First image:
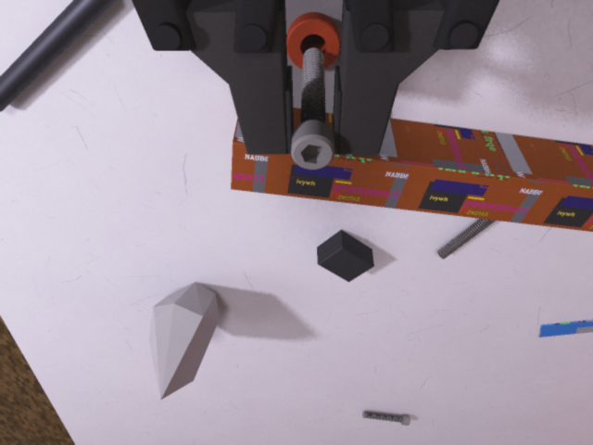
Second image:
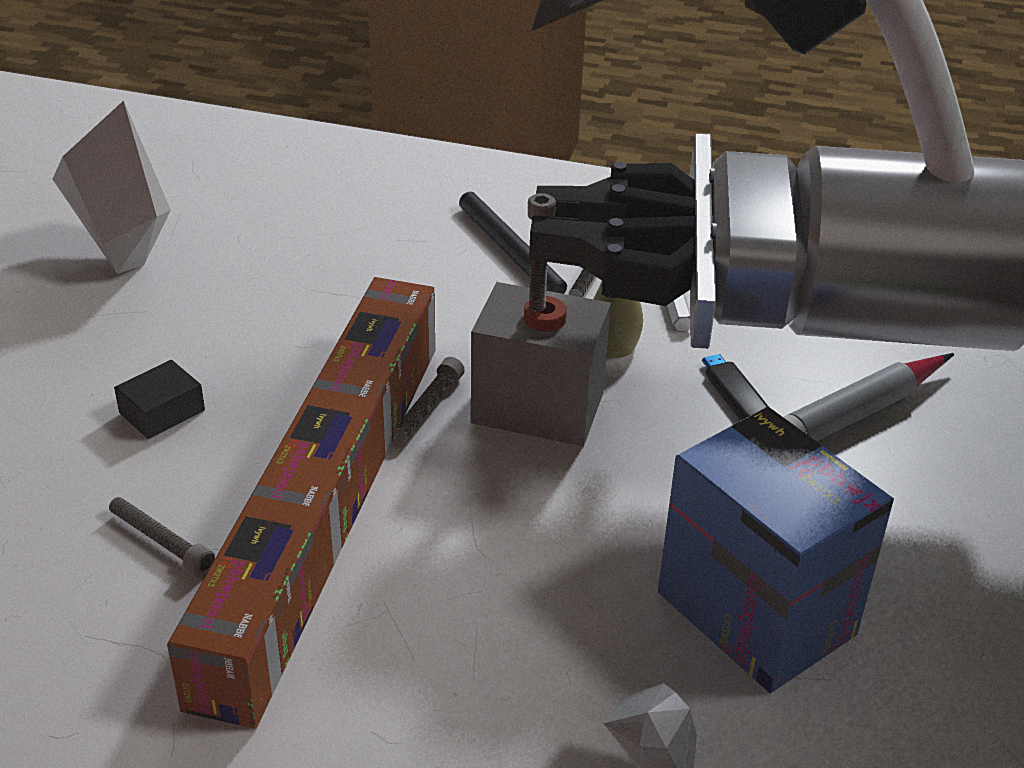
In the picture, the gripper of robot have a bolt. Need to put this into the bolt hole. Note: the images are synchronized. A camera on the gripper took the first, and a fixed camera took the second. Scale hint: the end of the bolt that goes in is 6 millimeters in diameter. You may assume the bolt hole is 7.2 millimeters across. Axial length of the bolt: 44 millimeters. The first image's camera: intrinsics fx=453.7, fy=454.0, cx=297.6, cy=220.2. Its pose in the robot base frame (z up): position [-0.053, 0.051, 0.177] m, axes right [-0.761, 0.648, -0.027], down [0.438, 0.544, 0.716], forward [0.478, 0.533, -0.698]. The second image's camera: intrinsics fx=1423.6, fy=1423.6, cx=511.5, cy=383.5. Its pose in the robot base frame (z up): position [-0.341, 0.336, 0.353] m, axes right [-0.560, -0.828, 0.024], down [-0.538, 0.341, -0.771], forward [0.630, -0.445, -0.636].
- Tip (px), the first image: (313, 57)
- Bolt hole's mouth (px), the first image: (313, 47)
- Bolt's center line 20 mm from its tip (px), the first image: (313, 94)
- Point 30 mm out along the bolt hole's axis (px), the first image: (312, 105)
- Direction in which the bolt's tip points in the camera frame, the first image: [0.03, -0.72, 0.70]
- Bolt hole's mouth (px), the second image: (545, 307)
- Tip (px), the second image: (537, 306)
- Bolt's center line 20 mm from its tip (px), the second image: (539, 259)
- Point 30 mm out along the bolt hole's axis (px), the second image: (548, 236)
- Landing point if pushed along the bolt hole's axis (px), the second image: (537, 307)
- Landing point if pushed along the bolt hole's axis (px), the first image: (313, 57)
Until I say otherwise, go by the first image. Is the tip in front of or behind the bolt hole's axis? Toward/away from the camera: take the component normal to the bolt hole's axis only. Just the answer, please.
Behind
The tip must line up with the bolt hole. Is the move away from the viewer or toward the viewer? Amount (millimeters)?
2.9 mm toward
